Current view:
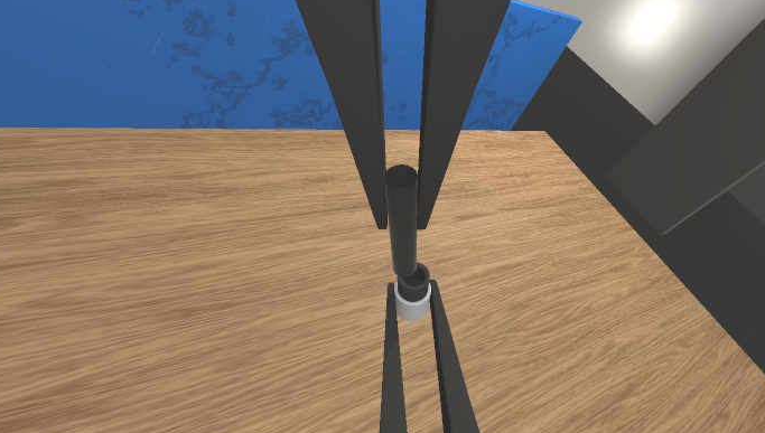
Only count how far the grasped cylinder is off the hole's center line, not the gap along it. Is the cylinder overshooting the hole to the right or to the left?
left
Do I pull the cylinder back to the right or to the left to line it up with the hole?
right
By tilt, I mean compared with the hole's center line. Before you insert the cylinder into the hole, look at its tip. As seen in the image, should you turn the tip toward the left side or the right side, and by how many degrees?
The left side, 1.8 degrees
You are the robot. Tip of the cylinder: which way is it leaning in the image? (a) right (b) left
a
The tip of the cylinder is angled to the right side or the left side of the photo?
It is angled to the right side.
